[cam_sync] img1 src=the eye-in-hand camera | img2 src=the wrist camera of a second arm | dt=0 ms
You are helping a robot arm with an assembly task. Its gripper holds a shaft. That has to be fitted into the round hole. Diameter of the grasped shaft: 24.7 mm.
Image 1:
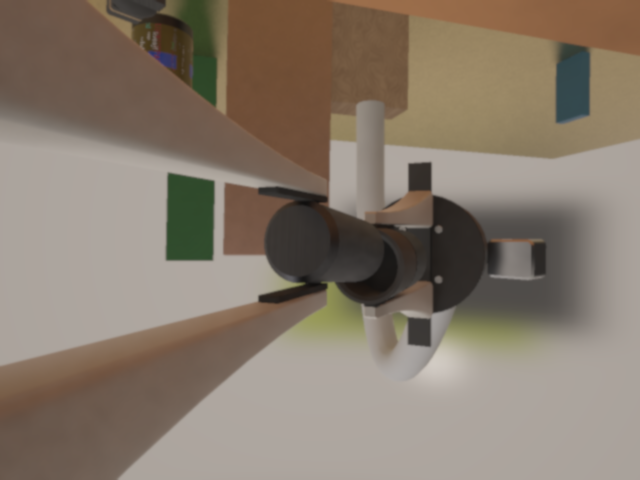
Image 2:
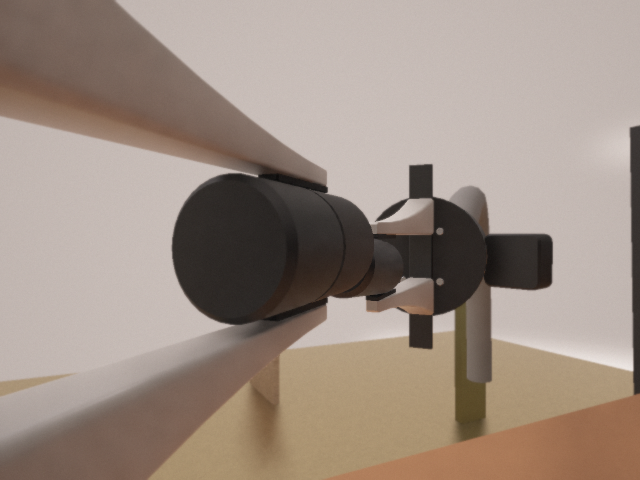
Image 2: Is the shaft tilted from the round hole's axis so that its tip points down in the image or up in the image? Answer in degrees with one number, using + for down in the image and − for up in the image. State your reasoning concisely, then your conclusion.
Tip at x=340, y=264
50 mm back along its center line: x=377, y=267
If it were straight, that would be at x=378, y=257
The difference has a component of 9.1 px down in the image
At about 2.15 px/mm, that's 9.1 / 2.15 = 4.2 mm
Its rear end leans asin(4.2 / 50) = 5° that way, so its tip points up in the image
Final answer: -5

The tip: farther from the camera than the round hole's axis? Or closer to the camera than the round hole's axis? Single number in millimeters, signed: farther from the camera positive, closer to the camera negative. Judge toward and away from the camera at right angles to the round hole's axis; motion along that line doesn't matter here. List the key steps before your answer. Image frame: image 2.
Image 2: tip at x=340, y=264, round hole at x=326, y=244
Image 1: tip at x=355, y=250, round hole at x=366, y=266
Let g be the gap along the axis, d the offset away from image 2's camera, and s the offset downward in image 2
s ≈ 7.2 mm
In image 2 it looks 4.7 mm out along the axis: 0.39 g - 0.92 d + 0.06 s = 4.7
In image 1 it looks 2.8 mm out along the axis: 0.31 g + 0.89 d - 0.33 s = 2.8
Solving: g = 13.5 mm, d = 1.1 mm
Final answer: 1.1

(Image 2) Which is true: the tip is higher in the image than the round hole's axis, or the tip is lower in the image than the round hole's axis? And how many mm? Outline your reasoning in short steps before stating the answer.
Tip at x=340, y=264, round hole at x=326, y=244
Gap along the axis ≈ 13.6 mm
Pushed straight in, it lands at x=325, y=266
Its miss has a component of 21.7 px down in the image
Scale that way ≈ 3.04 px/mm
Offset = 21.7 / 3.04 = 7.1 mm
Final answer: Lower, 7.1 mm
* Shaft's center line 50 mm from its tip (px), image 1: x=298, y=241
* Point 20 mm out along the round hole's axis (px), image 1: x=350, y=269
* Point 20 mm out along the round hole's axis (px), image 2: x=346, y=243
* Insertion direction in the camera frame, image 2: [-0.40, 0.00, -0.92]
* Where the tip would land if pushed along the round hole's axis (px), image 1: x=365, y=249

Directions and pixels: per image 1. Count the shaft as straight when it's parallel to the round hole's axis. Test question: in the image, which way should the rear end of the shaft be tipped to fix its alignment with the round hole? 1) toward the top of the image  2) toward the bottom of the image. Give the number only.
2

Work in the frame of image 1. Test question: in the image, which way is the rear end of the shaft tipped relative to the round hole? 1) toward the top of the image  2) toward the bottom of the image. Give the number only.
1
